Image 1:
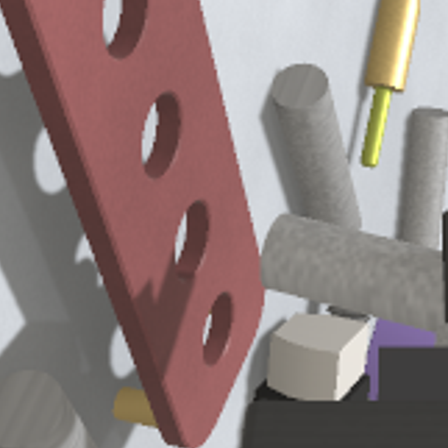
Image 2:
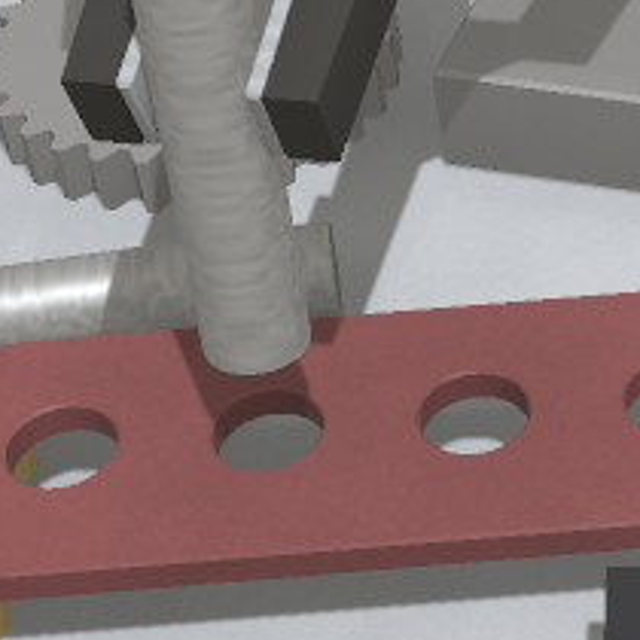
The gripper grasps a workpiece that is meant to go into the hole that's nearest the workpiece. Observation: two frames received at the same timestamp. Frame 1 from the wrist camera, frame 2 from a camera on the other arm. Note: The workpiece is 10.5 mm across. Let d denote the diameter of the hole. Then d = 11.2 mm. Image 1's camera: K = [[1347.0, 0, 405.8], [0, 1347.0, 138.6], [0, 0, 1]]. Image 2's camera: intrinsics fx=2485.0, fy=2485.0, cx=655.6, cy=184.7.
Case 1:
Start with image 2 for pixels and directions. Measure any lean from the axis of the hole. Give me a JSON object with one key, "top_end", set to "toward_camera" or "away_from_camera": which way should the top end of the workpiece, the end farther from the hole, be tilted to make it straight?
{"top_end": "toward_camera"}
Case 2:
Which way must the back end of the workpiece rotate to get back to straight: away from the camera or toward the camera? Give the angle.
Toward the camera, 4°
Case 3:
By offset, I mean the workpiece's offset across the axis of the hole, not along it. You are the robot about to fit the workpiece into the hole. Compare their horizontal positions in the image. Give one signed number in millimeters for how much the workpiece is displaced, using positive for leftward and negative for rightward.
-1 mm
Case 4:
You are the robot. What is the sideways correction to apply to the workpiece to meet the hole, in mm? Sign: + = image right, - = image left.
-1 mm
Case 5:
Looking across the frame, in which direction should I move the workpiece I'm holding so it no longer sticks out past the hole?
To the left.
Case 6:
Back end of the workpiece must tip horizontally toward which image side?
Left
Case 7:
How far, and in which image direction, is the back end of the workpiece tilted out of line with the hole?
2° to the right
